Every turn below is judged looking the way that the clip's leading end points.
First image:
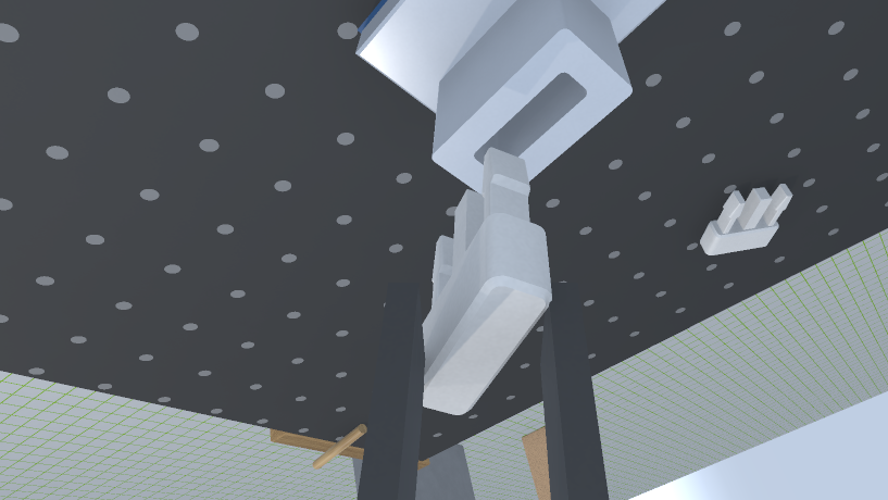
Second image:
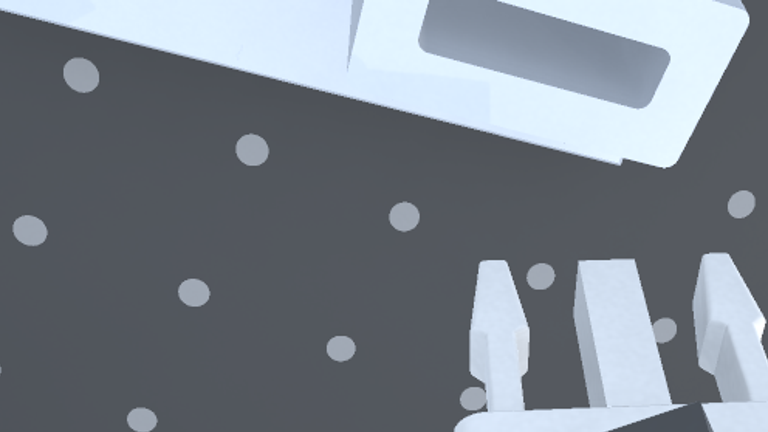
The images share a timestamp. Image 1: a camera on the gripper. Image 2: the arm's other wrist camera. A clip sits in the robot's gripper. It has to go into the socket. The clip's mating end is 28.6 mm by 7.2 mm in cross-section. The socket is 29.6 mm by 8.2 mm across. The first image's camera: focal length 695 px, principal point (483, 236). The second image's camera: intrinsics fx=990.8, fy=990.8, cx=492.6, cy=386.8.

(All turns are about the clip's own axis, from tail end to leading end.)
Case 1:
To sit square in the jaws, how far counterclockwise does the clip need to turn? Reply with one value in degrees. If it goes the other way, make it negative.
25
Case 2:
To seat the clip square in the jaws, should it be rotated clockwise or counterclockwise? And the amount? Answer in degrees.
Counterclockwise, 25 degrees
